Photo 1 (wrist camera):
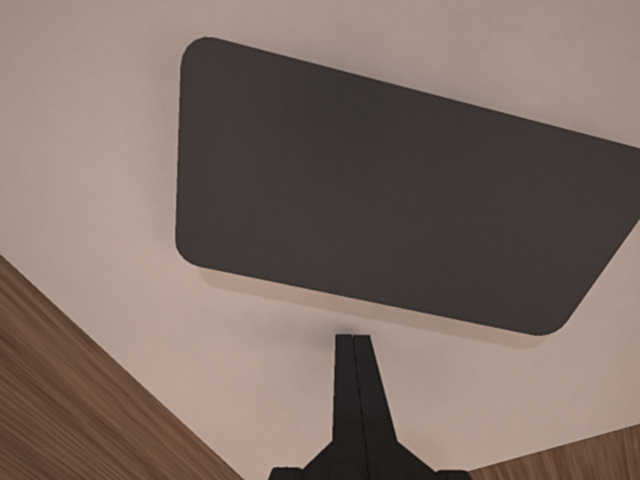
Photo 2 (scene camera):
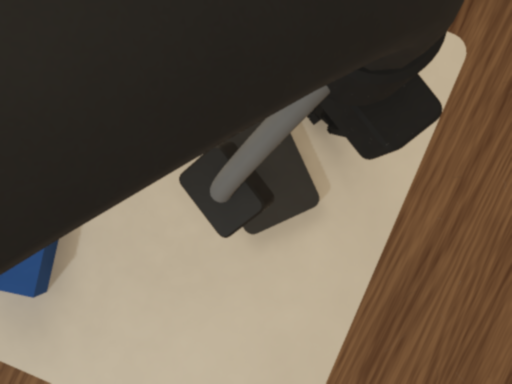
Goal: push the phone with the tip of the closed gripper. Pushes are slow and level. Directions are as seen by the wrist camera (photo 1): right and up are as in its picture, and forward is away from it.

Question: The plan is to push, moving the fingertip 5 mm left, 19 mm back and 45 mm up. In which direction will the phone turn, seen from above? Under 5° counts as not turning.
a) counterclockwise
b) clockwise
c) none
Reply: b

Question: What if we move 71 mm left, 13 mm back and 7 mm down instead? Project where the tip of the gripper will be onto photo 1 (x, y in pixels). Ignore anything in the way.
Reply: (160, 377)

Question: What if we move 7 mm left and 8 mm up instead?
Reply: (334, 326)
